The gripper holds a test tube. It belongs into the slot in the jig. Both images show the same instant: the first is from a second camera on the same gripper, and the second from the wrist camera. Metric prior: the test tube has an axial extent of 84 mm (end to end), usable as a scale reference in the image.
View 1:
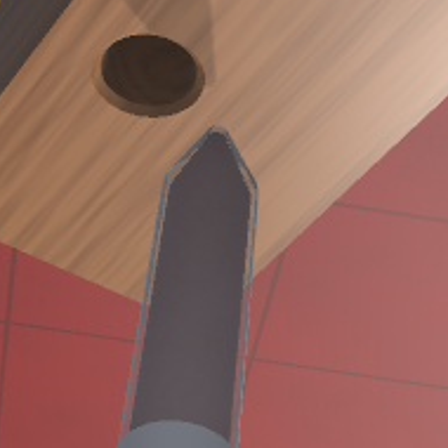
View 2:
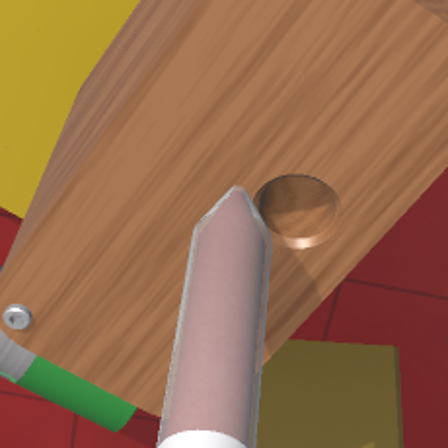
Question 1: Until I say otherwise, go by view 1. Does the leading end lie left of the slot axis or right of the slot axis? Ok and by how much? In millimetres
right, 8.4 mm
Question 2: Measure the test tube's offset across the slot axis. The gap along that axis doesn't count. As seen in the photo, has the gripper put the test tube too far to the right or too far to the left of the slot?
It has put it too far to the right.
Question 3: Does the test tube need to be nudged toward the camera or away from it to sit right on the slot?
Toward it
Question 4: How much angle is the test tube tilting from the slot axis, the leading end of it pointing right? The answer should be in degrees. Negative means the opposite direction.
1
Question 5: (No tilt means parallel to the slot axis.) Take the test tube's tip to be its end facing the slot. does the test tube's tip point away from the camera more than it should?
yes
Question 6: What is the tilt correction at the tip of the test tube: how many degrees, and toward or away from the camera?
5° toward the camera
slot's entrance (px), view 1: (147, 76)
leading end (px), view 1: (217, 134)
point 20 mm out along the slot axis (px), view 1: (124, 216)
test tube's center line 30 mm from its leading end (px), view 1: (190, 350)
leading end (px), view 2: (237, 193)
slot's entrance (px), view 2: (296, 211)
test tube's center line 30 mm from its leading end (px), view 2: (215, 371)
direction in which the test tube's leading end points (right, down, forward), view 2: [0.06, -0.54, 0.84]
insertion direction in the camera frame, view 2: [0.06, -0.47, 0.88]
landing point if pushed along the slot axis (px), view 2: (240, 178)
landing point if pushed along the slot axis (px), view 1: (219, 112)
